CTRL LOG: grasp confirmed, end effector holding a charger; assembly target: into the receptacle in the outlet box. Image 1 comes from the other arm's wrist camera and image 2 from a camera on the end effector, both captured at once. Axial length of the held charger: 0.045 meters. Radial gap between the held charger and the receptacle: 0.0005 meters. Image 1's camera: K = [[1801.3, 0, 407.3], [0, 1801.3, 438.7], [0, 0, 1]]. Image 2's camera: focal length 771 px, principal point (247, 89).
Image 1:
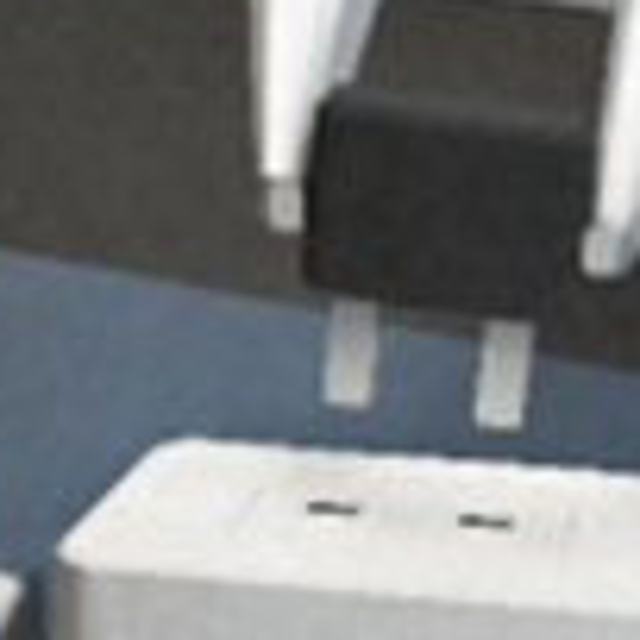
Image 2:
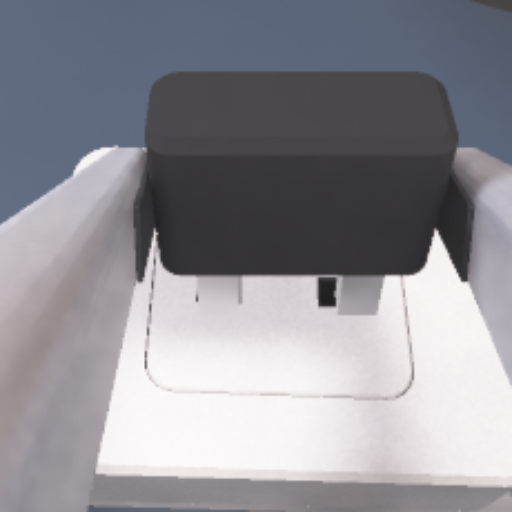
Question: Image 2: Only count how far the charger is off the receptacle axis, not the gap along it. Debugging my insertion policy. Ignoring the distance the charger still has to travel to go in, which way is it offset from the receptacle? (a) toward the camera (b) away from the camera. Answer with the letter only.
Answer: a
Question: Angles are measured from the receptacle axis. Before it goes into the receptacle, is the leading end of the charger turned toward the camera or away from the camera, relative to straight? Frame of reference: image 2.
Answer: toward
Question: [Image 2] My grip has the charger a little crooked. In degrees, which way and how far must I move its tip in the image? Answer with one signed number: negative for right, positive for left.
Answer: 6°
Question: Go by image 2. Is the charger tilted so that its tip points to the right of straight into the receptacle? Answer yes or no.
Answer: yes
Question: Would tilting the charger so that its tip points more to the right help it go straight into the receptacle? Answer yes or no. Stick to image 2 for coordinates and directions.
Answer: no
